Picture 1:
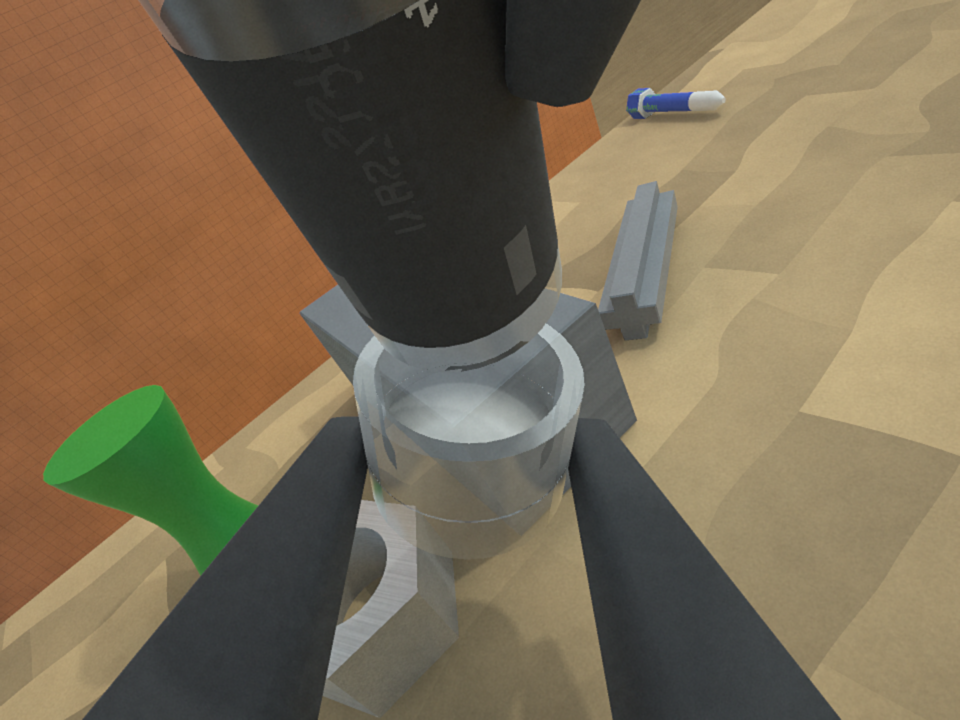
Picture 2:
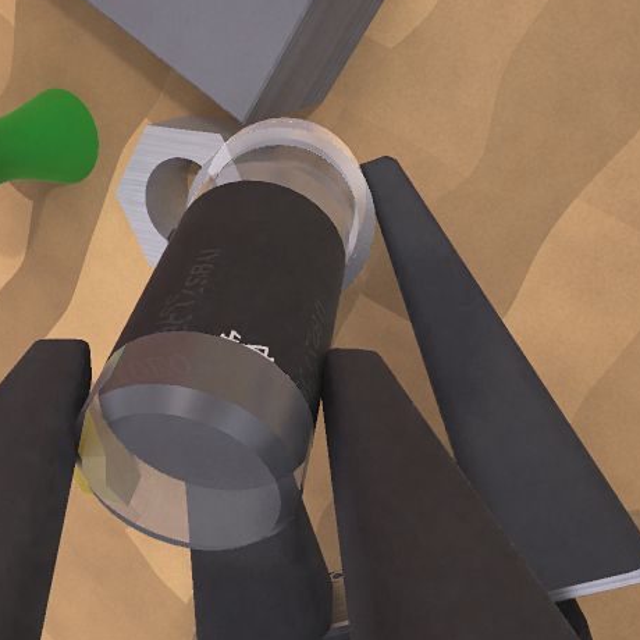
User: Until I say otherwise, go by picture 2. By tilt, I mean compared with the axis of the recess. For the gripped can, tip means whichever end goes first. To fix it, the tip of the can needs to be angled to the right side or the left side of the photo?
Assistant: It needs to be angled to the left side.

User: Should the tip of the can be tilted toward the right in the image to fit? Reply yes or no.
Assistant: no

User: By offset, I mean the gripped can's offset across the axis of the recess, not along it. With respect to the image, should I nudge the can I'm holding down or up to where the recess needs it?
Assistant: down

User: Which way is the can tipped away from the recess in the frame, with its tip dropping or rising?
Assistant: rising

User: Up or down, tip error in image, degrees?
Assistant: Up 21°

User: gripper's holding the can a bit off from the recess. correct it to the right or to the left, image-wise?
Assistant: to the right

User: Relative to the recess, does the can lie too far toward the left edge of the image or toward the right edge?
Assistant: It lies too far toward the left edge.
